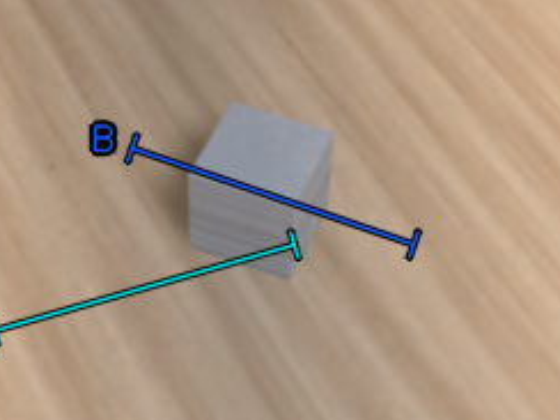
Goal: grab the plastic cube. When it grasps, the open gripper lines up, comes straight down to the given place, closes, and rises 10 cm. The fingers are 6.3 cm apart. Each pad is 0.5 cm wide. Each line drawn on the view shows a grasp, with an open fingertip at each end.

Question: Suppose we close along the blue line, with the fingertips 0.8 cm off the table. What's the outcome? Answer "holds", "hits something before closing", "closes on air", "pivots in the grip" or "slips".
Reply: holds
